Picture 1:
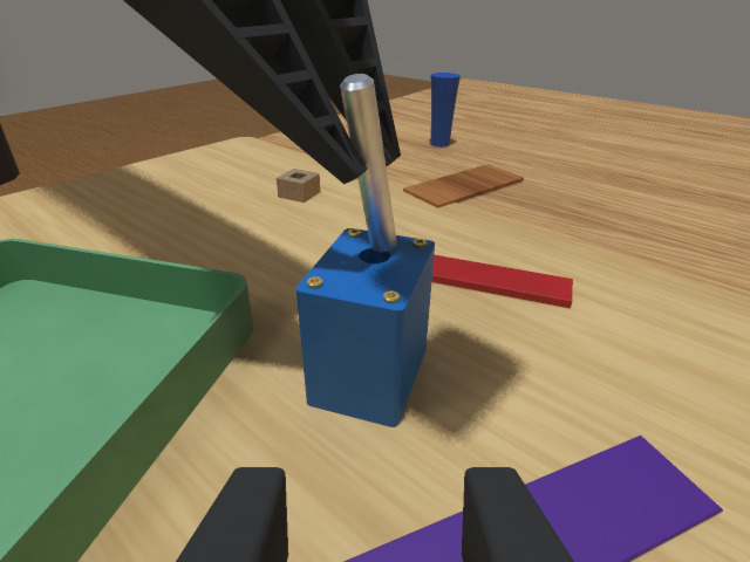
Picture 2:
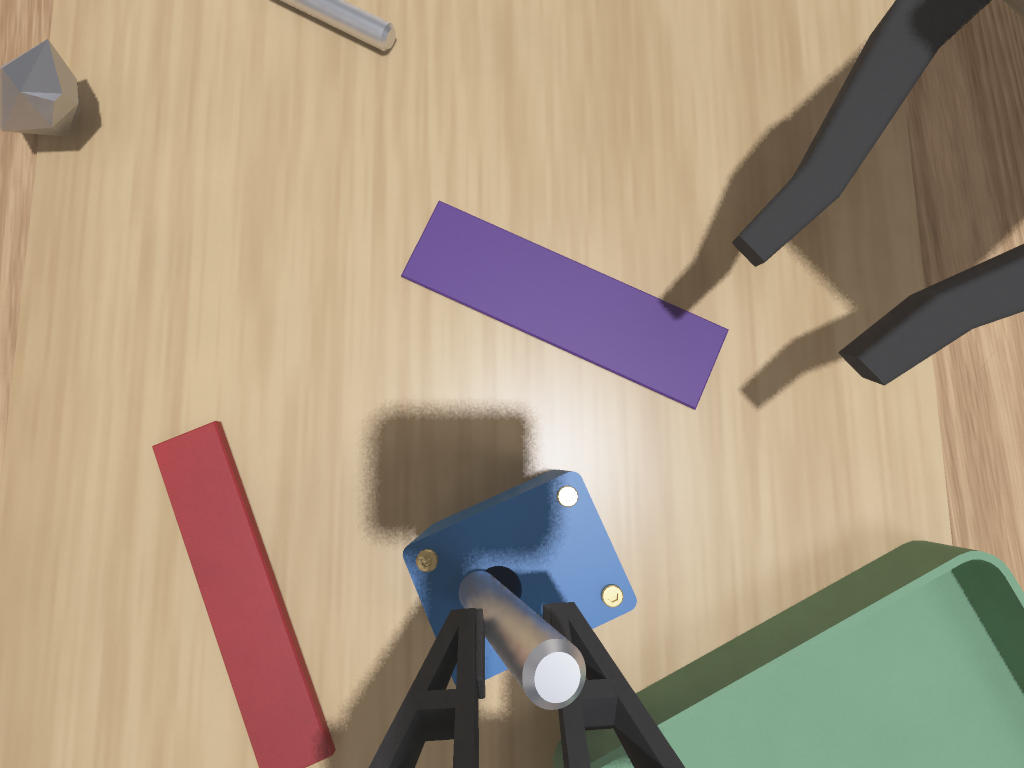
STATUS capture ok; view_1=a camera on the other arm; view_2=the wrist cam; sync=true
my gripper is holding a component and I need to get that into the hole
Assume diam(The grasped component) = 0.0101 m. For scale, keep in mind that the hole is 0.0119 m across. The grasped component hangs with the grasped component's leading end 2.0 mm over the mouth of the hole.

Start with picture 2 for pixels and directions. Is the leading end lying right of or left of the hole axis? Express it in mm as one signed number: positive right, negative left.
-5.2
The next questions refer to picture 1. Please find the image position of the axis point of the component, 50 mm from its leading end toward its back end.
[363, 122]
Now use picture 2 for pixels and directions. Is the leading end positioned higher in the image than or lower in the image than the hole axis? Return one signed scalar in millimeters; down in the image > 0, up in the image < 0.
-0.2
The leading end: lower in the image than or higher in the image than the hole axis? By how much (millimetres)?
Higher, 0.2 mm
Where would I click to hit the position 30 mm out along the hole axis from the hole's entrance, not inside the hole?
[496, 620]
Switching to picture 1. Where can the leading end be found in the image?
[384, 246]
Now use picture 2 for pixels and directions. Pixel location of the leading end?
[477, 590]
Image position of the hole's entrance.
[498, 589]
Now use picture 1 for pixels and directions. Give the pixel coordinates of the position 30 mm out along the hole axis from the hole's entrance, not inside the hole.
[375, 179]
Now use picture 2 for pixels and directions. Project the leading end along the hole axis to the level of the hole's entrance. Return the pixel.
[478, 589]
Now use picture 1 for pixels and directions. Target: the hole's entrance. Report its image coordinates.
[374, 255]
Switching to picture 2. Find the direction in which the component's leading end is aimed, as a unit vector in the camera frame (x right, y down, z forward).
[-0.25, 0.14, 0.96]
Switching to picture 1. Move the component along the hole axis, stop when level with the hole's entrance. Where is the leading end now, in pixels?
[384, 250]
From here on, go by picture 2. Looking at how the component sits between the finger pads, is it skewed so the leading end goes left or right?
Left
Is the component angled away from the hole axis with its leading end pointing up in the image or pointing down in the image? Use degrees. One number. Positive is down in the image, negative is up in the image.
0
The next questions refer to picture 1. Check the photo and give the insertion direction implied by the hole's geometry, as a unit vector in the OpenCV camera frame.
[-0.01, 0.84, 0.54]
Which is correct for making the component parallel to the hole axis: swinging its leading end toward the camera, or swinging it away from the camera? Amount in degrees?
Toward, 10 degrees
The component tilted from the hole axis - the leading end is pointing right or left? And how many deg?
Right, 9 degrees
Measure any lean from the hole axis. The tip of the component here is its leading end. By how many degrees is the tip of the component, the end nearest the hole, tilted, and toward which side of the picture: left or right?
9° to the right
